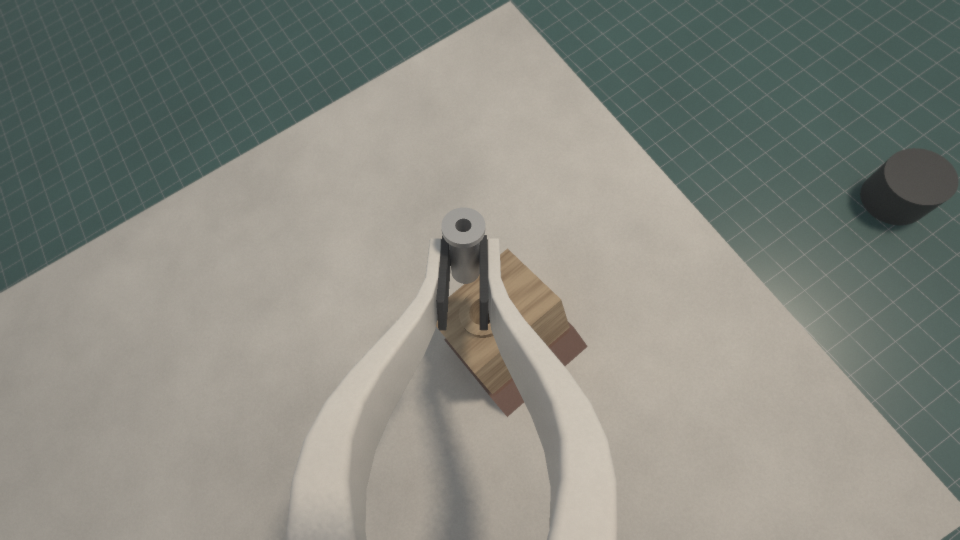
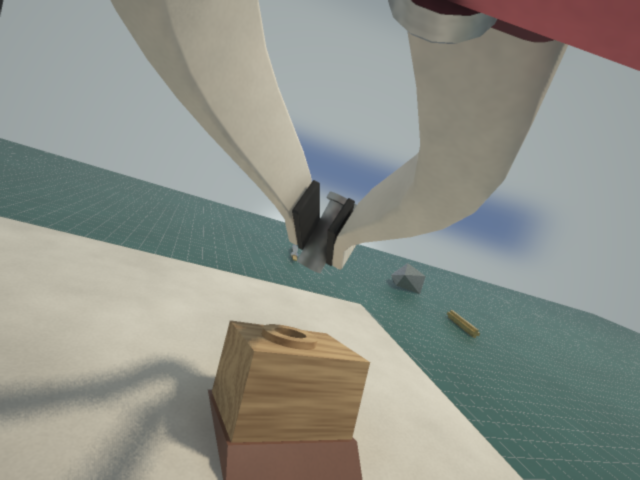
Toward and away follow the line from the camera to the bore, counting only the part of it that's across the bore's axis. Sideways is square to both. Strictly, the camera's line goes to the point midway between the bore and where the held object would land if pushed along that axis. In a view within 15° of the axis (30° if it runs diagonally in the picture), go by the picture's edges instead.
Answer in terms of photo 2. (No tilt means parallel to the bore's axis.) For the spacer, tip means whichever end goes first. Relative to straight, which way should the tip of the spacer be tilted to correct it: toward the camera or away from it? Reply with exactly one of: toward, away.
toward
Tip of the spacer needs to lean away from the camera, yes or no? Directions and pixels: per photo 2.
No
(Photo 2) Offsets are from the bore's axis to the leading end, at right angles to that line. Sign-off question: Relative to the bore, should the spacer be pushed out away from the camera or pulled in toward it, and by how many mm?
In toward the camera, 3.5 mm
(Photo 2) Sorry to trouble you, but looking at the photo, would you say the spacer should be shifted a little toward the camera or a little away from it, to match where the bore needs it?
toward
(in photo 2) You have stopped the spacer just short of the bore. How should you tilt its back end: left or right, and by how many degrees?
Left, 15°
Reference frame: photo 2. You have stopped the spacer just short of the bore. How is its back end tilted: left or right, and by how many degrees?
Right, 15°
